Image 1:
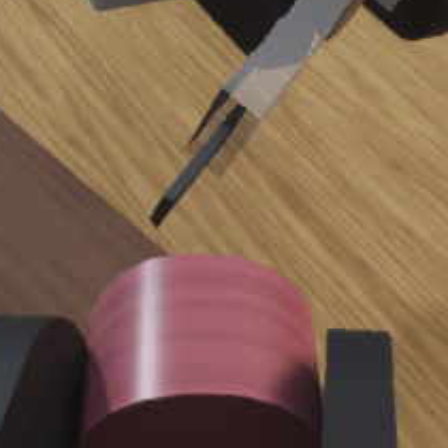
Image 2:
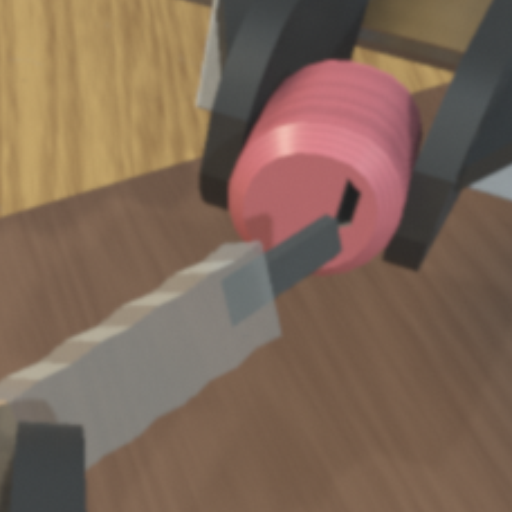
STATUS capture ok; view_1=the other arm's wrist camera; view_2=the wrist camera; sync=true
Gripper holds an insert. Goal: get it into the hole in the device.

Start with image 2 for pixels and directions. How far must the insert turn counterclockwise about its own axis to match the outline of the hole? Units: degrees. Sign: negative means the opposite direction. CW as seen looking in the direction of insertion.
-31

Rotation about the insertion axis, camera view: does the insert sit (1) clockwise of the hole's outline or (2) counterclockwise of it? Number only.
2

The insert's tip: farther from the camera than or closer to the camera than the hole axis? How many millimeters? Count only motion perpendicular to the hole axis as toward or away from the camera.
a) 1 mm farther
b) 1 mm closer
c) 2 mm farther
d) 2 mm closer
d

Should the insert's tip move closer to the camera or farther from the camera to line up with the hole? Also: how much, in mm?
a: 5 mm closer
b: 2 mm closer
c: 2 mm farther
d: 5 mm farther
c
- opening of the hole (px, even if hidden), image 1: [158, 303]
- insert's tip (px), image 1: [160, 211]
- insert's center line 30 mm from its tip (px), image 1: [291, 47]
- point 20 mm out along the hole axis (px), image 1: [166, 157]
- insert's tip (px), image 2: [335, 235]
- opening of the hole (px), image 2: [347, 207]
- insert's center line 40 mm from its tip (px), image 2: [23, 440]
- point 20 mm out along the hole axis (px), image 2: [305, 322]
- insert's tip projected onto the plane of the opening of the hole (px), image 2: [353, 187]
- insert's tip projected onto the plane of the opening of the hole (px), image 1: [156, 282]

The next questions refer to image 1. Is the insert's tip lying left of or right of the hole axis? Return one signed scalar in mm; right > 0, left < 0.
0

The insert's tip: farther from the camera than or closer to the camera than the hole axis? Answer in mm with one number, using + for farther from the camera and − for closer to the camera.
-2
